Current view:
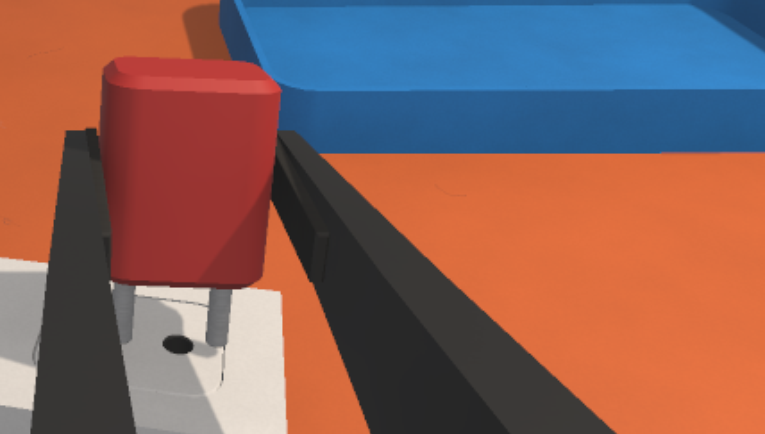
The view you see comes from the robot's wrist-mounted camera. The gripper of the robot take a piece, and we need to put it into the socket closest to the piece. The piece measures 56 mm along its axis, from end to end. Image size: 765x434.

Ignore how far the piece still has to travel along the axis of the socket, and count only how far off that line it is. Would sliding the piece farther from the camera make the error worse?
No

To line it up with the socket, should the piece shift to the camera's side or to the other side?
the other side

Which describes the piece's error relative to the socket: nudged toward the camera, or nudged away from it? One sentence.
It's nudged toward the camera.

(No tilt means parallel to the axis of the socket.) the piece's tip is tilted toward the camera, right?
yes

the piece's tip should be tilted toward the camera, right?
no

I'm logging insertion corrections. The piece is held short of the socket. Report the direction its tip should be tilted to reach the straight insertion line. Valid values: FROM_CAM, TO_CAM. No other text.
FROM_CAM

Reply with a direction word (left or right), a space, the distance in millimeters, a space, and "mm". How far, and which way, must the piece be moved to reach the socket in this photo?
left 7.5 mm

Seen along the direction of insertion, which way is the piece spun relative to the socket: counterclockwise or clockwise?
It's spun counterclockwise.
